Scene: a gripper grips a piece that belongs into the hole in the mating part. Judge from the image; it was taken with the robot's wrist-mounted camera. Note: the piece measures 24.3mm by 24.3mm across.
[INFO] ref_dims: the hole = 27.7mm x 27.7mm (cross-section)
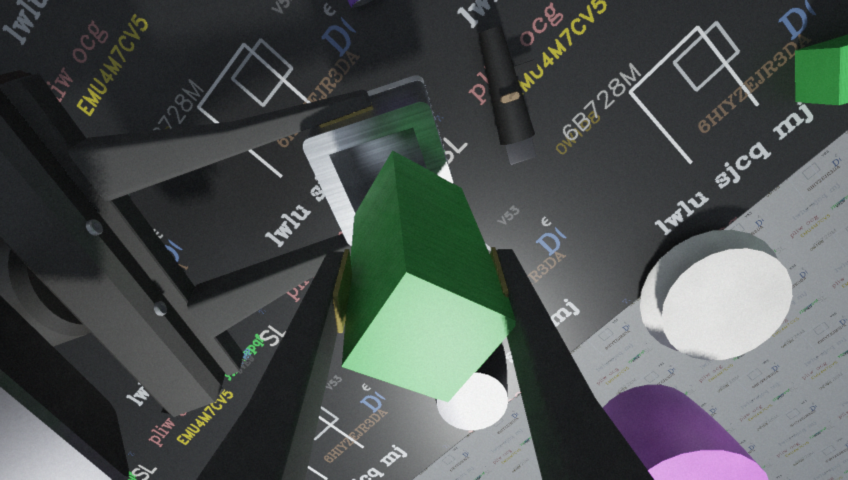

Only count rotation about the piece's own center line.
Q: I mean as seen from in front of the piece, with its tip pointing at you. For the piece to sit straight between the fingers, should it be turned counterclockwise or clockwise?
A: Clockwise
